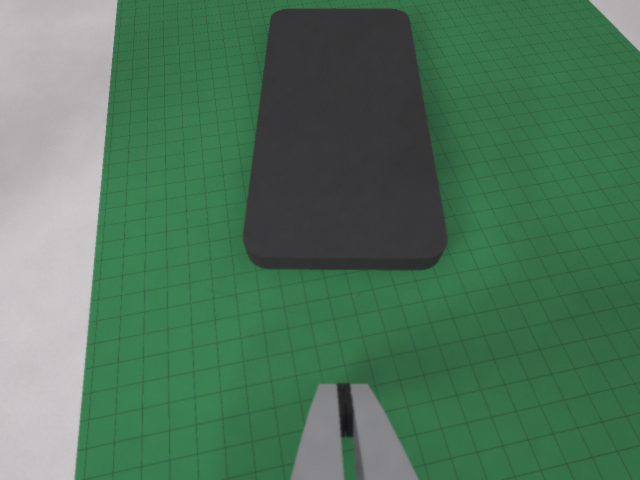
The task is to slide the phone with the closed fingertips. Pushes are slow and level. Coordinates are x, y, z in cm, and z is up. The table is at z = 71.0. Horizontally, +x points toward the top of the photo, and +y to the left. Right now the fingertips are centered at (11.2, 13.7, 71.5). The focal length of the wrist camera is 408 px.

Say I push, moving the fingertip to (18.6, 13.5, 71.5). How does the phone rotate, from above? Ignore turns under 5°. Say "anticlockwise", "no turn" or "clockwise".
no turn
